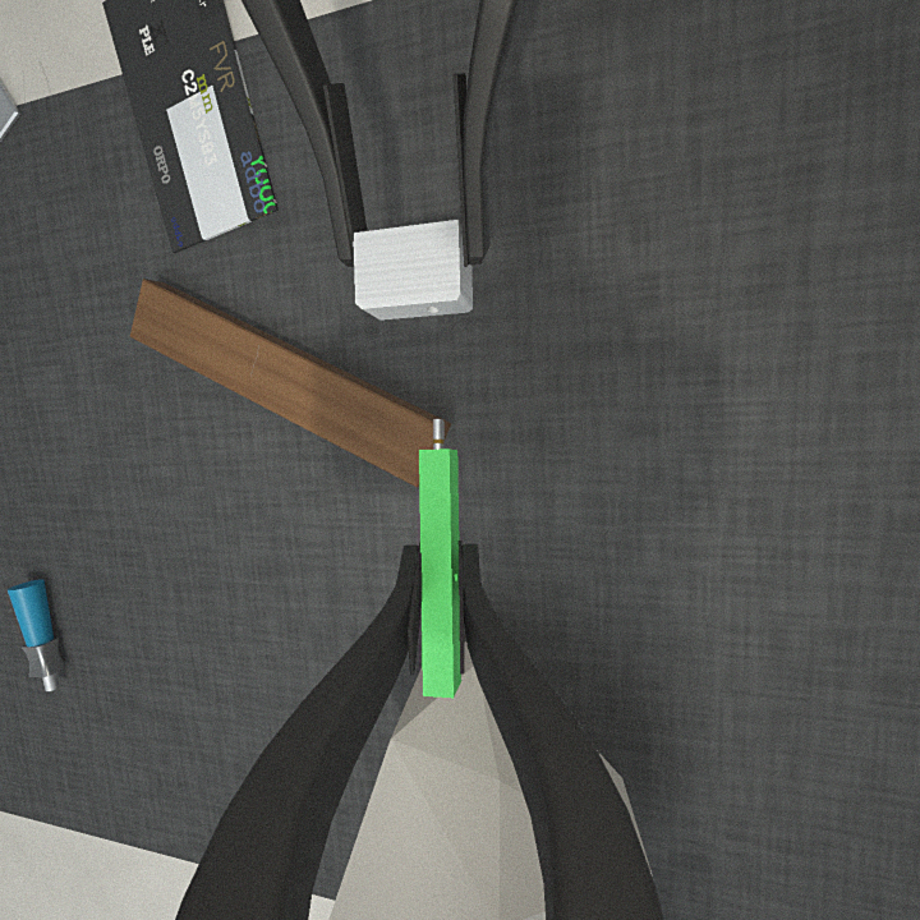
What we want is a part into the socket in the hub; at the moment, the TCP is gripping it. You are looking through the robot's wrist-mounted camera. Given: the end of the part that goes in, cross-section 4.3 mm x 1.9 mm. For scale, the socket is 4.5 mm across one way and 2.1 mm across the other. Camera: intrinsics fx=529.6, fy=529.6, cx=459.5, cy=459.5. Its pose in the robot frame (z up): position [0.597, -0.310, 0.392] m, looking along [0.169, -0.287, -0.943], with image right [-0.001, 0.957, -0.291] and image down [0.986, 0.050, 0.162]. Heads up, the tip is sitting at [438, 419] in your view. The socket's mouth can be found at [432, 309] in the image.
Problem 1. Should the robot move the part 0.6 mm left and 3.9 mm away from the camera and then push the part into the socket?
No. That move goes the wrong way. Swing the part's back end 2.2 degrees away from the camera, pivoting on its tip. Shift the part 0.6 mm left and 3.9 mm toward the camera. Then push it straight in.
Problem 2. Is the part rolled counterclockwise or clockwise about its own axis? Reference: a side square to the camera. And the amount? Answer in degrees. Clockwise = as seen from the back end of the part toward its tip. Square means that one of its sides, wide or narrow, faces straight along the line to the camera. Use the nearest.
Can't tell exactly from this view: somewhere between 9.0 degrees clockwise and 23.0 degrees counterclockwise. I'd look again from closer, or from another side.
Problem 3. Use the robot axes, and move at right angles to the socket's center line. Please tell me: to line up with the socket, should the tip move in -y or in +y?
+y
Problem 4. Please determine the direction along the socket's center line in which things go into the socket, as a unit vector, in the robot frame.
[-0.99, -0.07, -0.13]
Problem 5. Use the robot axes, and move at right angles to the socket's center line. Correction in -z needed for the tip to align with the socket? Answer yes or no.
no
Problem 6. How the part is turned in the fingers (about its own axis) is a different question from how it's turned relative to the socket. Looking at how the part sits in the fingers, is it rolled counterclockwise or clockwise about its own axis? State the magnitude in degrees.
Can't tell exactly from this view: somewhere between 7.0 degrees clockwise and 26.0 degrees counterclockwise. A closer look or another angle would help.
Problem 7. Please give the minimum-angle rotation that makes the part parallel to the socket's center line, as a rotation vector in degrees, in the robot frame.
[0, 2, 0]
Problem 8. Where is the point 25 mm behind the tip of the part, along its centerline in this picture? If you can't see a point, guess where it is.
[440, 528]
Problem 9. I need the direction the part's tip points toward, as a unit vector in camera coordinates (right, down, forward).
[-0.02, -1.00, 0.01]
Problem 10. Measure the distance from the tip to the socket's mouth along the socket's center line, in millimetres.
24.1 mm
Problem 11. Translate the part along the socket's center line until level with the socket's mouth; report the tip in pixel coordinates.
[435, 314]
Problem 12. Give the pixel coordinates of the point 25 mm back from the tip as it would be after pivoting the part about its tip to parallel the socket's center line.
[441, 528]
